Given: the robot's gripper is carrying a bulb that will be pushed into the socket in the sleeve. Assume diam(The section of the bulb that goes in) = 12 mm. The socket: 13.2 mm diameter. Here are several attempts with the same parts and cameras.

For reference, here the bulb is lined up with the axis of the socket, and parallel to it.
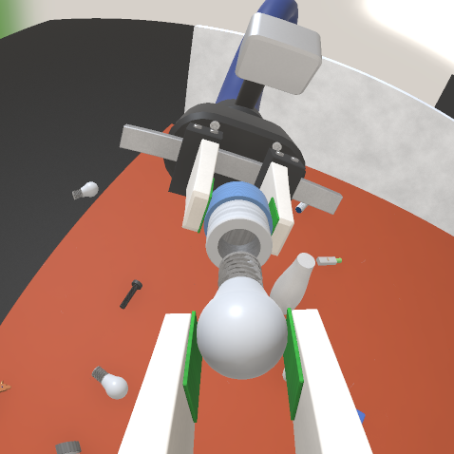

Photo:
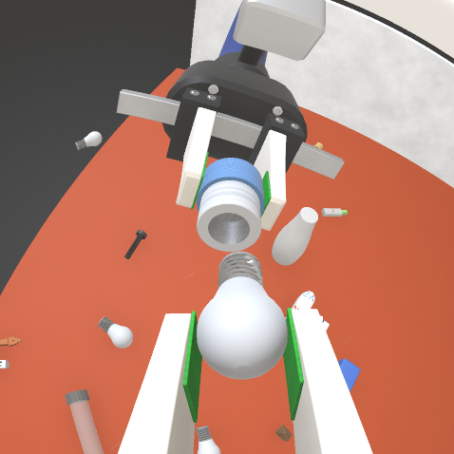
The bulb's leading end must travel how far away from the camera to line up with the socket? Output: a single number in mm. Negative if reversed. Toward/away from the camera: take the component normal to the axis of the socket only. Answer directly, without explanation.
0

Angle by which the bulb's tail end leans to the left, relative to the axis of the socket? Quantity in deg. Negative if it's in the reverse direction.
-1.7

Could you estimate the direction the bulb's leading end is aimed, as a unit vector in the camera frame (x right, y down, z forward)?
[0.03, -0.65, 0.76]

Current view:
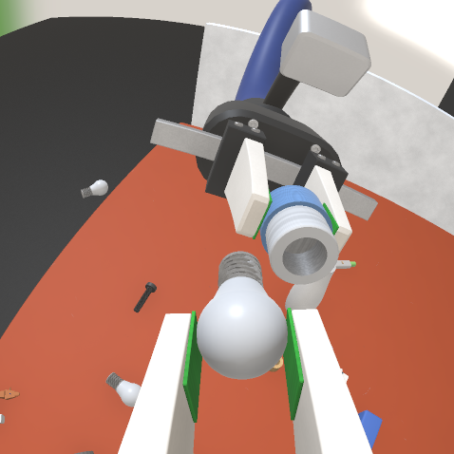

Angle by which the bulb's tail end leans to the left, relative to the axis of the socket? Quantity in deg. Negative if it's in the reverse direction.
0.0

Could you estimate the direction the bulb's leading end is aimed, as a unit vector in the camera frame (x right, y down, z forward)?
[0.03, -0.65, 0.76]
